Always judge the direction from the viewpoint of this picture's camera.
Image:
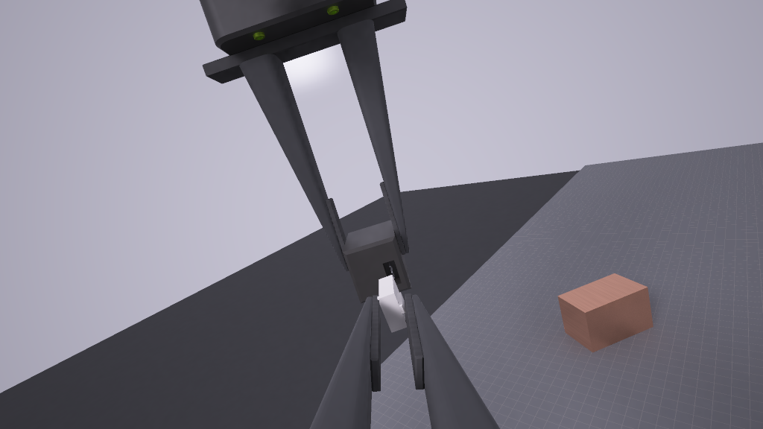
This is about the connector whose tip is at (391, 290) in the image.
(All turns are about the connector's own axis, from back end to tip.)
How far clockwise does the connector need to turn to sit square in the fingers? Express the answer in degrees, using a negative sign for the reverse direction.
18
